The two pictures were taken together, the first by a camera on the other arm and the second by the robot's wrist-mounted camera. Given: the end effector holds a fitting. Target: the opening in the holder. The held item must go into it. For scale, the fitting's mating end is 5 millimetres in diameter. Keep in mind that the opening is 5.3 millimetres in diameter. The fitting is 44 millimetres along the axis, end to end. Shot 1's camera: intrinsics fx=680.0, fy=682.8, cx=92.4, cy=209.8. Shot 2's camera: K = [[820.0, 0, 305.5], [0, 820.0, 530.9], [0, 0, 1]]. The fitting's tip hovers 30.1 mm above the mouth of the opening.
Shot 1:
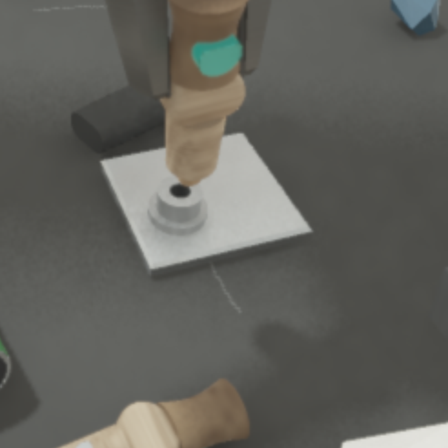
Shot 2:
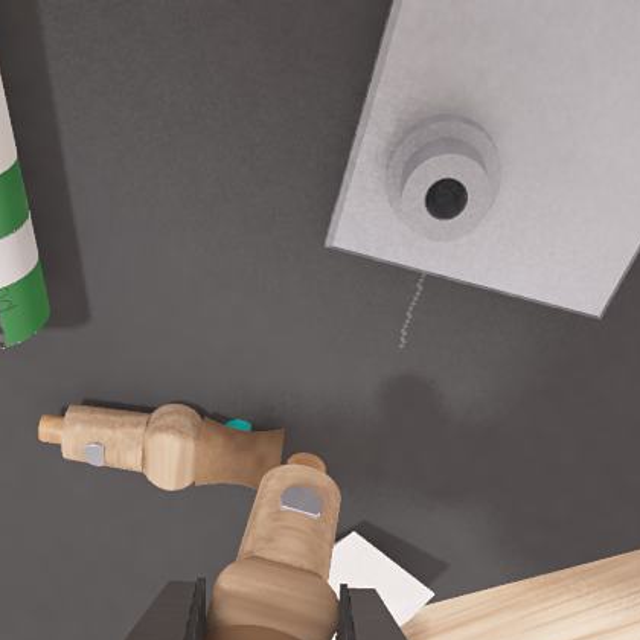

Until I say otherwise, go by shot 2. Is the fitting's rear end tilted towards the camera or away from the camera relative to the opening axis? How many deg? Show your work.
Tip at [306, 466]
20 mm back along its center line: [277, 592]
If it were straight, that would be at [296, 585]
The difference has a component of 8.4 px away from the camera
At about 6.08 px/mm, that's 8.4 / 6.08 = 1.4 mm
Its rear end leans asin(1.4 / 20) = 4° that way, so its tip points towards the camera
Final answer: away, 4 deg

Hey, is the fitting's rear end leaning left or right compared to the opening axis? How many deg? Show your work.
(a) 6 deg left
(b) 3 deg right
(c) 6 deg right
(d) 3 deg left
Tip at [306, 466]
20 mm back along its center line: [277, 592]
If it were straight, that would be at [296, 585]
The difference has a component of 20.1 px left
At about 9.06 px/mm, that's 20.1 / 9.06 = 2.2 mm
Its rear end leans asin(2.2 / 20) = 6° that way, so its tip points right
Final answer: a

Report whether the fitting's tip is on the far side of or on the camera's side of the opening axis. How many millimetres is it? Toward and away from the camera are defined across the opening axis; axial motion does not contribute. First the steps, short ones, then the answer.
Shot 2: tip at [306, 466], opening at [446, 199]
Shot 1: tip at [189, 177], opening at [180, 190]
Let g be the gap along the axis, d the offset away from shot 2's camera, and s the offset to the right in shot 2
s ≈ -18.4 mm
In shot 2 it looks 27.0 mm out along the axis: 0.4 g + 0.9 d + 0.18 s = 27.0
In shot 1 it looks 2.9 mm out along the axis: 0.73 g - 0.49 d + 0.49 s = 2.9
Solving: g = 30.0 mm, d = 20.4 mm
Final answer: far side, 20.4 mm

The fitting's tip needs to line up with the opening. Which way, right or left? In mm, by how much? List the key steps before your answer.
Tip at [306, 466], opening at [446, 199]
Gap along the axis ≈ 30.1 mm
Pushed straight in, it lands at [317, 338]
Its miss has a component of 129.8 px left
Scale that way ≈ 7.05 px/mm
Offset = 129.8 / 7.05 = 18.4 mm
Final answer: right, 18.4 mm
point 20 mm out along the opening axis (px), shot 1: [188, 130]
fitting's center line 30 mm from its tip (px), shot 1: [201, 58]
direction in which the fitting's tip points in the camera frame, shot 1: [0.05, 0.61, 0.79]
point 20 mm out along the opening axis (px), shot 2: [457, 271]
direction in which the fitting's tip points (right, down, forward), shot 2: [0.16, -0.75, 0.64]
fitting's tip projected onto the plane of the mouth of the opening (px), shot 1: [175, 273]
